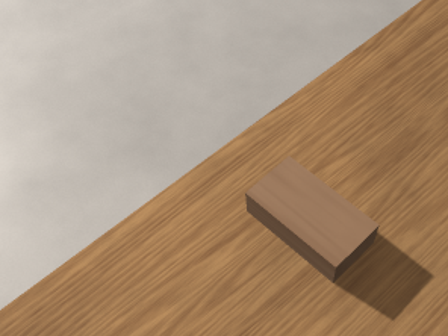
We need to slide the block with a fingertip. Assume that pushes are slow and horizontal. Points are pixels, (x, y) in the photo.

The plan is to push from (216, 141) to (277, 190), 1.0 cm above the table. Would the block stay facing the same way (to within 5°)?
Yes.

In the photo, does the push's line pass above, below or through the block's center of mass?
Through it

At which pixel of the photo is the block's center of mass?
(310, 217)

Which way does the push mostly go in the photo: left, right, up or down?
right
